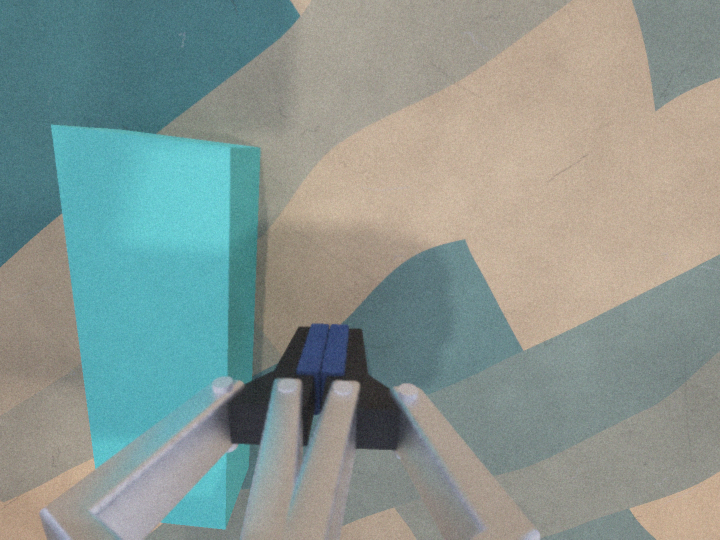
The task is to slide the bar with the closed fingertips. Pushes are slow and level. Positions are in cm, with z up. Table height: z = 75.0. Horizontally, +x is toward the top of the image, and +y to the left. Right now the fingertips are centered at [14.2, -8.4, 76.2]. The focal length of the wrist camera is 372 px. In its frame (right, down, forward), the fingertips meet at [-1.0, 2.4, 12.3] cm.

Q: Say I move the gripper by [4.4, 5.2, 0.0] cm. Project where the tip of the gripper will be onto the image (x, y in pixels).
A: [151, 208]

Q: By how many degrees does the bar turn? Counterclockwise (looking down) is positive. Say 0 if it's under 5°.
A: 29
